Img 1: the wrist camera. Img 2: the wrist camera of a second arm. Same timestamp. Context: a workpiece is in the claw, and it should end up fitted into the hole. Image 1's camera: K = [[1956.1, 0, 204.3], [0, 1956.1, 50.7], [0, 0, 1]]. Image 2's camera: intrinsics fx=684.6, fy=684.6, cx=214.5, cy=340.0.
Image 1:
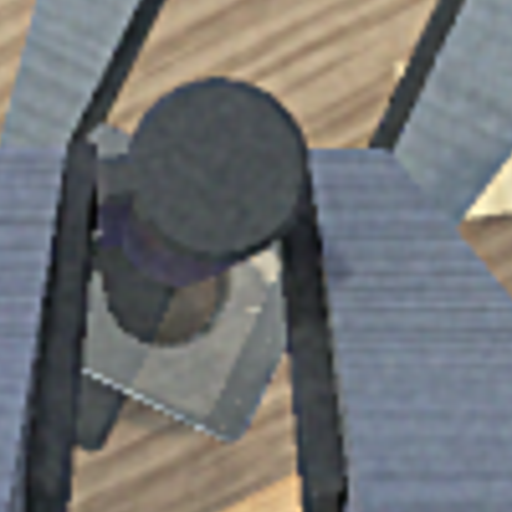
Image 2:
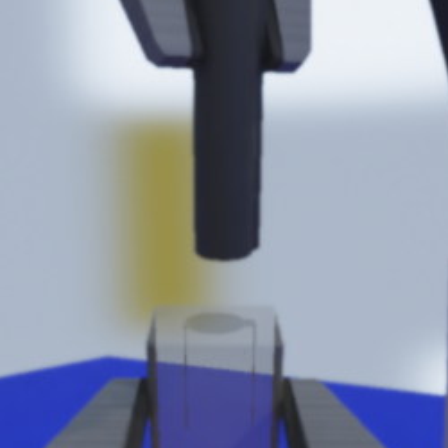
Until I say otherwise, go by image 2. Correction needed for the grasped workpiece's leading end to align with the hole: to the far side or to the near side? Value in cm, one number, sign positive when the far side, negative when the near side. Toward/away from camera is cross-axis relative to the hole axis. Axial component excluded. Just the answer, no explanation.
+0.40
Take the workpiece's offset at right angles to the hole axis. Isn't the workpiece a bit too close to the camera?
Yes
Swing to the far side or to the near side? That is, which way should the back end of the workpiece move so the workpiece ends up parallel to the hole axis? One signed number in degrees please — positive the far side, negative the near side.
0
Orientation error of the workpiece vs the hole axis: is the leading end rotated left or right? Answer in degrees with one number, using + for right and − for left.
0
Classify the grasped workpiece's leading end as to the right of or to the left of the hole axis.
Right
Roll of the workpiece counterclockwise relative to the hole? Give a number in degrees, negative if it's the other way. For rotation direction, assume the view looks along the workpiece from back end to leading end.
+32
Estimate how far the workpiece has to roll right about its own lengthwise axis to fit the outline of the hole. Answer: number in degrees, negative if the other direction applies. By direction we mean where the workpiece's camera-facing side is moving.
-32
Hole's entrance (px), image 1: (168, 281)
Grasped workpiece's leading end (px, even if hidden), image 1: (179, 224)
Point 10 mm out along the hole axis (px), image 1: (172, 278)
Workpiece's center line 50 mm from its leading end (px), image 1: (215, 174)
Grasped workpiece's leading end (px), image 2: (223, 254)
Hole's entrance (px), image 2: (215, 322)
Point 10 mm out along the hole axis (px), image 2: (215, 268)
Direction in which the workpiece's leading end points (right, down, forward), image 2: [0.00, 0.93, 0.38]
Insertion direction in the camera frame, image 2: [0.00, 0.93, 0.38]
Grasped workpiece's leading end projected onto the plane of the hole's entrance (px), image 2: (223, 330)
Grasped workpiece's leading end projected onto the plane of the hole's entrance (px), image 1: (173, 232)
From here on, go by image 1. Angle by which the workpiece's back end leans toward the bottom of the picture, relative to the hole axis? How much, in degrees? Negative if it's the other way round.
0
